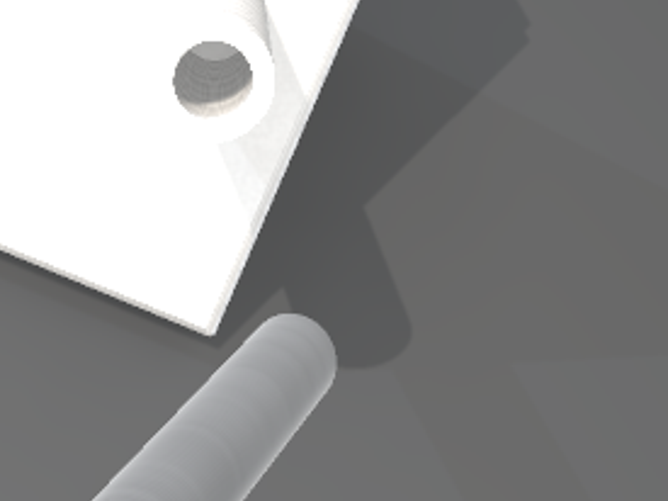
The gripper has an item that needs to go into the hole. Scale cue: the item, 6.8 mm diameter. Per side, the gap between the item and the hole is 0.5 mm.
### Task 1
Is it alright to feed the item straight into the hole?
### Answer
No. Tilt the item's tail end 18.3° right, pivoting on its tip. Shift the item 6.5 mm left and 12.9 mm toward the top of the picture. Then guide it straight in.
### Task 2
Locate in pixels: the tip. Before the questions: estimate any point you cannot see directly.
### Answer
(295, 355)
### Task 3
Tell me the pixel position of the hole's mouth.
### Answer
(213, 80)
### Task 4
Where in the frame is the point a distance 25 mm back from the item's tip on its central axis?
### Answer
(182, 487)
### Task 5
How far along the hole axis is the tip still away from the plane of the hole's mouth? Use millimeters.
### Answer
Can't tell exactly when looking along the axis: about 31 to 50 mm. A look from the side would help.
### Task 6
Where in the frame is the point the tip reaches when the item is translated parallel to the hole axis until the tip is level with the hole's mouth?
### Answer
(280, 213)
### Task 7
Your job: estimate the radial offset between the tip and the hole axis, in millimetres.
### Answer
14.4 mm
